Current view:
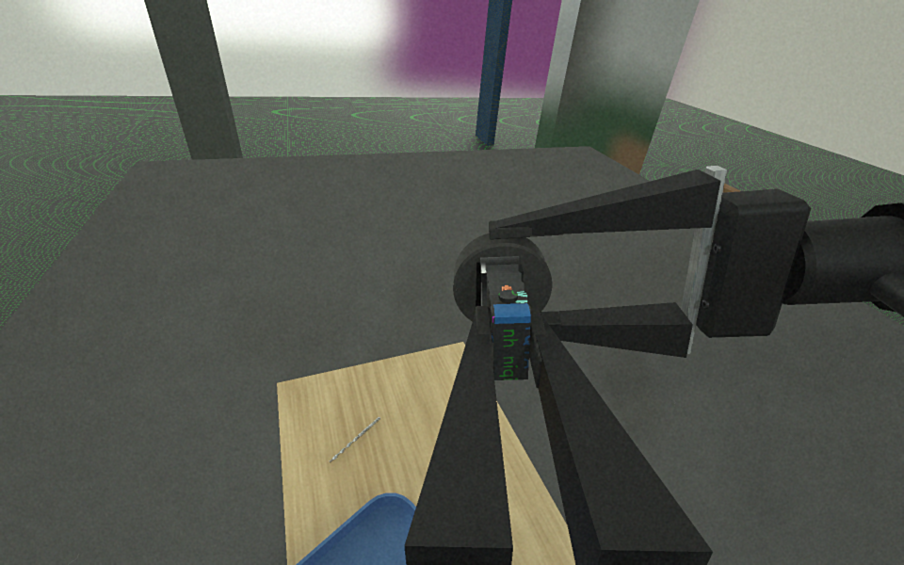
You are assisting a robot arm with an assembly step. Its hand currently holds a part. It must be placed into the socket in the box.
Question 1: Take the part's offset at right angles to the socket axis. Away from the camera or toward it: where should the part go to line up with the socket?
Away from it
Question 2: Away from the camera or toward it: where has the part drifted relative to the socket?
Toward it
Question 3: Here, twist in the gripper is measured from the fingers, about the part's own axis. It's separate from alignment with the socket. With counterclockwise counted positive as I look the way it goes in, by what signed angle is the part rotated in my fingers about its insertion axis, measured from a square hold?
3°
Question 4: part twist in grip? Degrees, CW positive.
-3°
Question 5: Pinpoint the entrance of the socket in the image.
[495, 286]
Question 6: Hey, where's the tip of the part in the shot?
[499, 280]
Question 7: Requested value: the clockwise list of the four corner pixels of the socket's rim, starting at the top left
[476, 262], [516, 262], [512, 310], [475, 310]
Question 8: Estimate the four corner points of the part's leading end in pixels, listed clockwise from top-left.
[481, 257], [517, 256], [516, 301], [482, 302]
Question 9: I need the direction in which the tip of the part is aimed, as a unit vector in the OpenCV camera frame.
[0.02, -0.46, 0.89]
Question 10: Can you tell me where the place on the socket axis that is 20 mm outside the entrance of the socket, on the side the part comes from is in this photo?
[497, 305]
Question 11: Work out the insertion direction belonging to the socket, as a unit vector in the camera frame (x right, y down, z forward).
[0.02, -0.47, 0.88]
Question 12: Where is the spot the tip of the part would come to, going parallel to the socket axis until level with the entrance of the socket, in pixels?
[499, 280]
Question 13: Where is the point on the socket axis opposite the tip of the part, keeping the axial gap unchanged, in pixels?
[495, 287]
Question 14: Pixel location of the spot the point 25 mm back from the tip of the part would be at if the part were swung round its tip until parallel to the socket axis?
[503, 303]
